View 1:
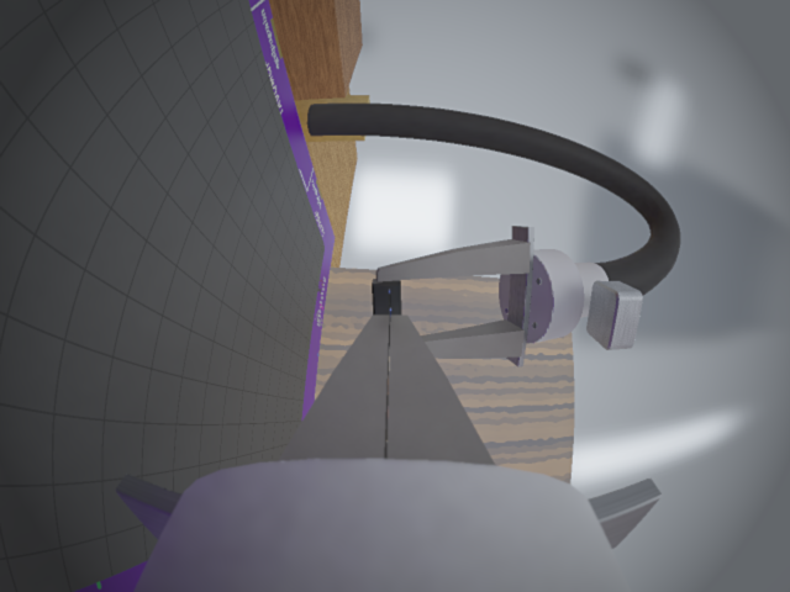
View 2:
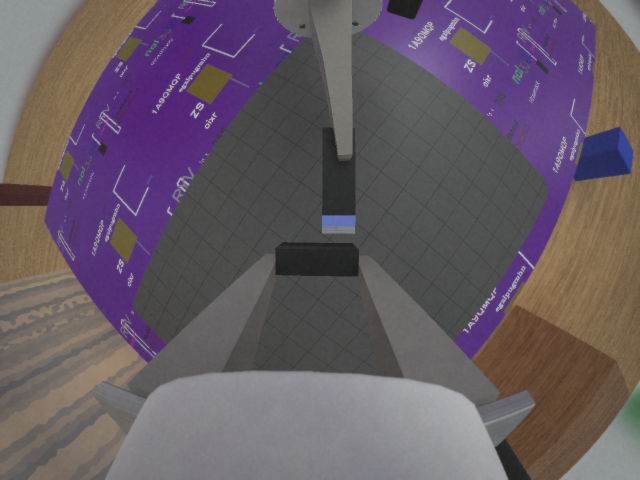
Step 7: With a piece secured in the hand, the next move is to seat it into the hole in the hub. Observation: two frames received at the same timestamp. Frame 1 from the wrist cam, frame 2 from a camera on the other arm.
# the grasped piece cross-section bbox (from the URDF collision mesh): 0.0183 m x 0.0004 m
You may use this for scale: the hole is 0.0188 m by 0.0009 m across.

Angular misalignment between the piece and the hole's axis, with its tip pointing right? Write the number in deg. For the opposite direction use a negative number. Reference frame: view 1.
-0.8
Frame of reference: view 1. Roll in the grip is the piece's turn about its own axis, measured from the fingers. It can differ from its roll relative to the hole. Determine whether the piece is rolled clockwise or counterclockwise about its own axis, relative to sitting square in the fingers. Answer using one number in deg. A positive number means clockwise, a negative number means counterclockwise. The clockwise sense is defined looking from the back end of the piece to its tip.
-1.3
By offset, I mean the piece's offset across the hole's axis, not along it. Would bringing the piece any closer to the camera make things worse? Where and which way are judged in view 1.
Yes
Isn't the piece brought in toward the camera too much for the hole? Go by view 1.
Yes
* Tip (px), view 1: (389, 303)
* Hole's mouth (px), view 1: (389, 309)
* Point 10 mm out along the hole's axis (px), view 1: (389, 314)
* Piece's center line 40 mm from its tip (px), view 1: (389, 327)
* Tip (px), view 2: (338, 233)
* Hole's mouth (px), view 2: (327, 244)
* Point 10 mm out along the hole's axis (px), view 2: (327, 226)
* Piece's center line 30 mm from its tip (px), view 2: (339, 179)
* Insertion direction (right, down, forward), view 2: [-0.01, 0.99, 0.11]
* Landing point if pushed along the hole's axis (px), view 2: (338, 245)
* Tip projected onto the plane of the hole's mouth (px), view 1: (390, 300)
